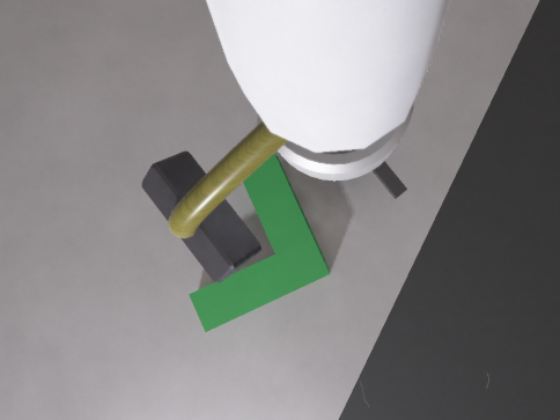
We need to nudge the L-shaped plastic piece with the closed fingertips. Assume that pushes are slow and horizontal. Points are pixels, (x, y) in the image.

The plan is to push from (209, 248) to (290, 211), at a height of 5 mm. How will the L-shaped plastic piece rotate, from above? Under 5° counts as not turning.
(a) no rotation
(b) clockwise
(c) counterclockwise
b
